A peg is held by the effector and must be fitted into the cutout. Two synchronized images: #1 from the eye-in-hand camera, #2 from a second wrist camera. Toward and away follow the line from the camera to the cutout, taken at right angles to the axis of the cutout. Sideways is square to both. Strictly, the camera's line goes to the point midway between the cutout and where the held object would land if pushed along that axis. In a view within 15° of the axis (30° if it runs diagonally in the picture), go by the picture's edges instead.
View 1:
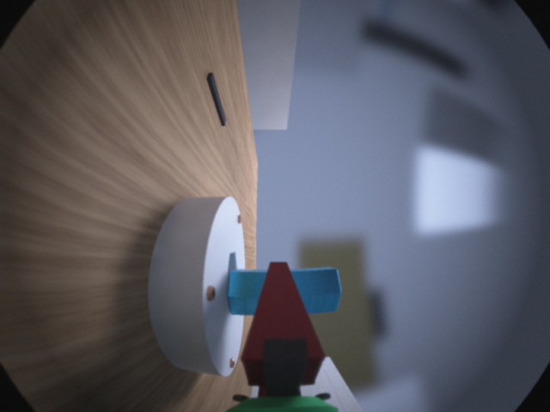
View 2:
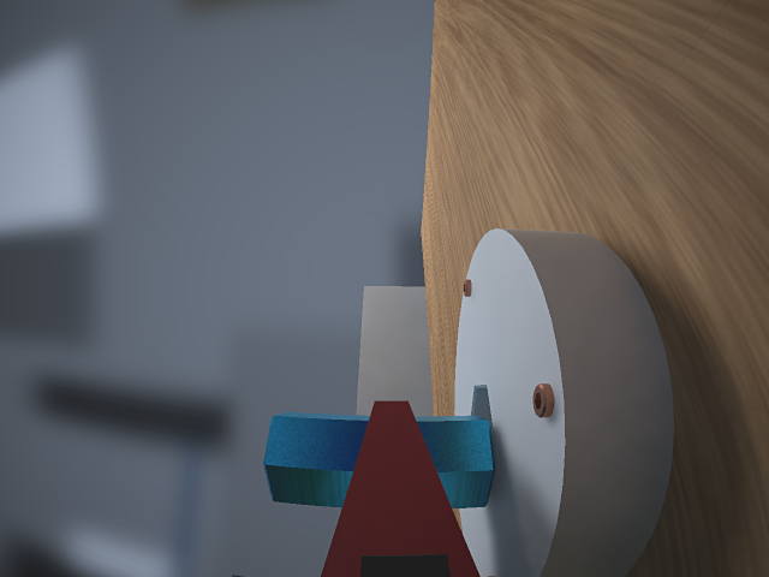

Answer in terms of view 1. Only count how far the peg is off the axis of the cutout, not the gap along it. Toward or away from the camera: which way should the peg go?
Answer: Away from the camera
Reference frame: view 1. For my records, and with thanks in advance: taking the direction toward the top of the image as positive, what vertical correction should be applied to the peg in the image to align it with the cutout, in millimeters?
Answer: +10 mm
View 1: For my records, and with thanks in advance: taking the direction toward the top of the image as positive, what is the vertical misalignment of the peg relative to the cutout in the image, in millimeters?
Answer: -10 mm
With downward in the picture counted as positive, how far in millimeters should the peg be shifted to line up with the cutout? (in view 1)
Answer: -10 mm
